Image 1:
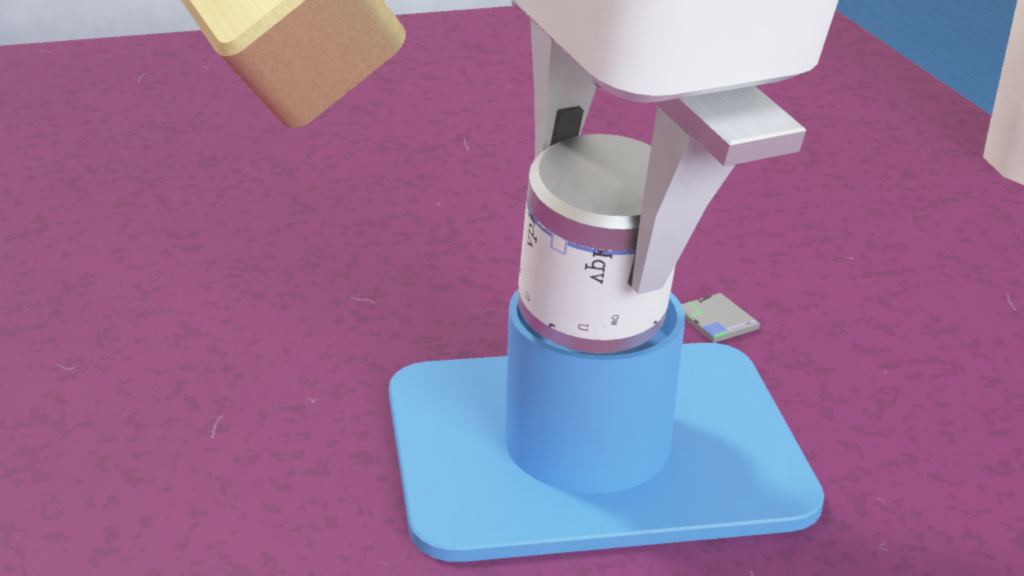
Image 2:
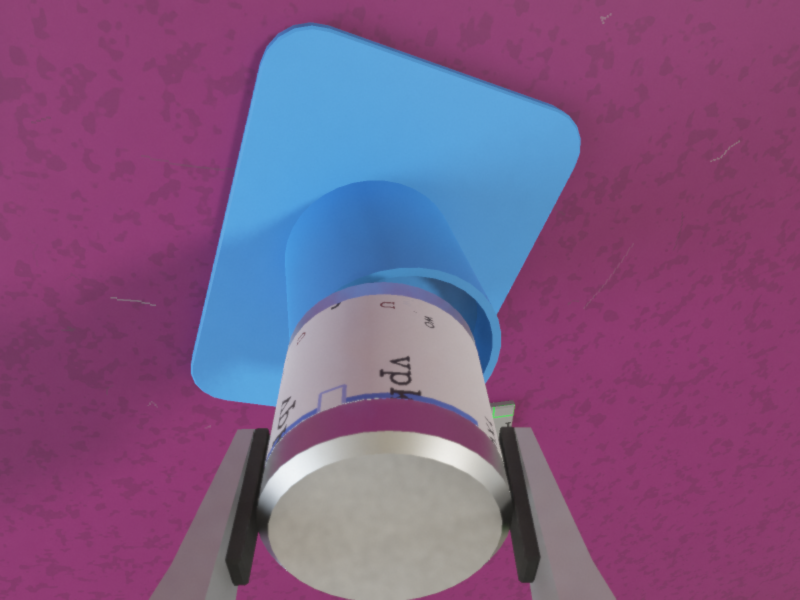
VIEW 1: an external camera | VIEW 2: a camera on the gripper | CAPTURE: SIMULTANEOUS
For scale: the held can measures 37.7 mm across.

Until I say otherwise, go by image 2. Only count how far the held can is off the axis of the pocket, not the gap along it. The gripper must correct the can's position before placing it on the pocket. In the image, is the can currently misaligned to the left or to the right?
To the left

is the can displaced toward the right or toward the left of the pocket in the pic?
toward the left

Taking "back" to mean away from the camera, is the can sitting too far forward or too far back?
too far forward

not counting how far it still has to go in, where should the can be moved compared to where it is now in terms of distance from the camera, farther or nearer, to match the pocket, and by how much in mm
farther, 5 mm

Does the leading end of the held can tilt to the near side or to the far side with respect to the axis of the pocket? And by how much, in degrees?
4° to the far side

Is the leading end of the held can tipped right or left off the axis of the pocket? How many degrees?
8° right
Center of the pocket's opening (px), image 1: (596, 310)
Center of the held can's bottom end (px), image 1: (590, 308)
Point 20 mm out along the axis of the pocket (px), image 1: (601, 243)
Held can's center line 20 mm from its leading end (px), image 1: (599, 246)
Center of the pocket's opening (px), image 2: (398, 358)
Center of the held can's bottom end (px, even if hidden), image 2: (382, 356)
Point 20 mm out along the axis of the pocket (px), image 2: (418, 427)
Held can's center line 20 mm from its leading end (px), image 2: (383, 427)
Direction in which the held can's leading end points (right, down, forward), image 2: [-0.04, -0.54, 0.84]
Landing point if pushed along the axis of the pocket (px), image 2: (378, 343)
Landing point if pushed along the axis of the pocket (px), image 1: (589, 323)

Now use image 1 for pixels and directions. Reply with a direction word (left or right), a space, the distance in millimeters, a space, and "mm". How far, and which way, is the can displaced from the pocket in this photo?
left 2 mm
